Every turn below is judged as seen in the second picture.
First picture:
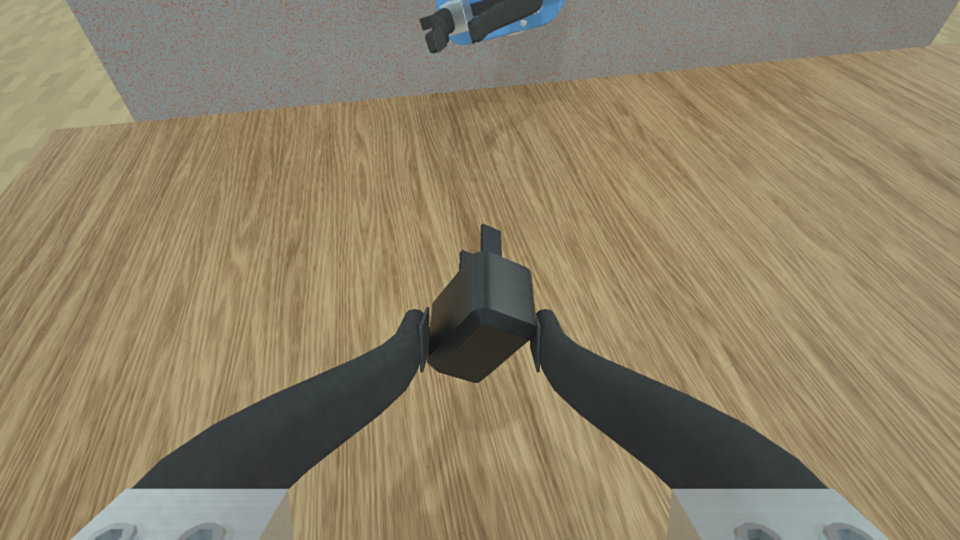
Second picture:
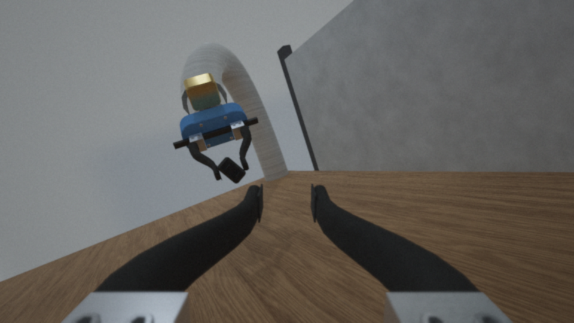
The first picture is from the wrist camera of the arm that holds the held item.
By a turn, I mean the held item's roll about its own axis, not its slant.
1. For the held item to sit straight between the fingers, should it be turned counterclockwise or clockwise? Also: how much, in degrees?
31° clockwise

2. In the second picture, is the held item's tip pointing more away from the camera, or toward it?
toward
